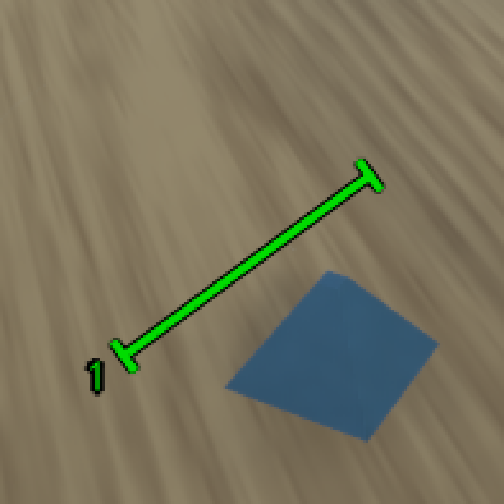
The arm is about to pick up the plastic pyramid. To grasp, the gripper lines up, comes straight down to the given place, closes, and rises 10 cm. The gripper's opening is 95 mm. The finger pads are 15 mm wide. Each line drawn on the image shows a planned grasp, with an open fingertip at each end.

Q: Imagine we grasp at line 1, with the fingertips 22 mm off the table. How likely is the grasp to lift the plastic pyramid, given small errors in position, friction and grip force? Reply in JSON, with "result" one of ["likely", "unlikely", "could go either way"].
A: {"result": "unlikely"}
